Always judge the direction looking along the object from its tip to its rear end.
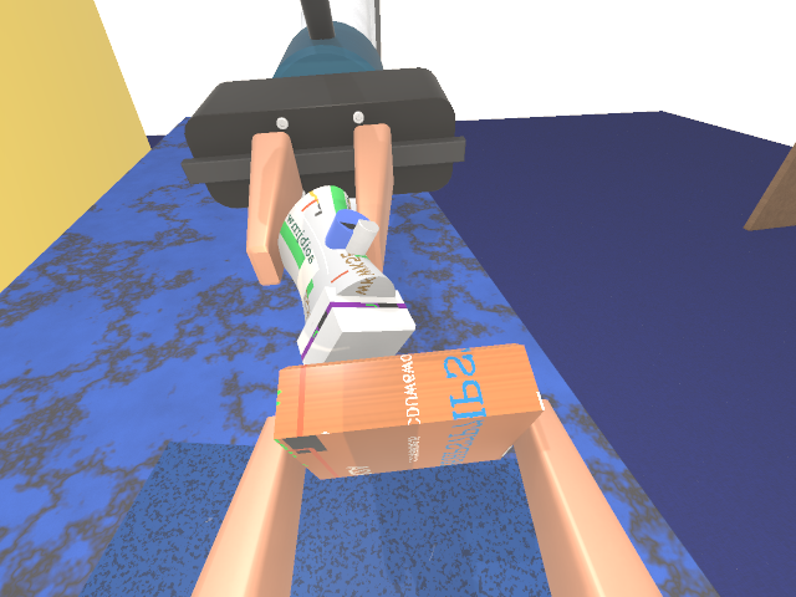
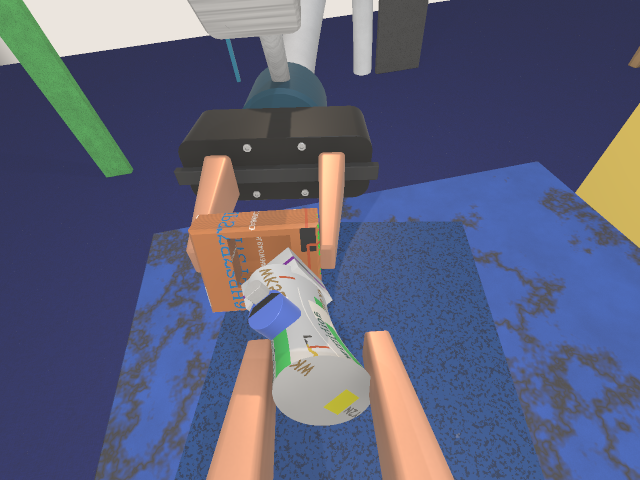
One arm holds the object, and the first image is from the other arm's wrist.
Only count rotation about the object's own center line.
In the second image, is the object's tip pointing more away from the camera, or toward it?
away

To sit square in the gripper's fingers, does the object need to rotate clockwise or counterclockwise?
counterclockwise

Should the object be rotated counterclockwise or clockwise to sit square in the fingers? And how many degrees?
counterclockwise, 31.9 deg
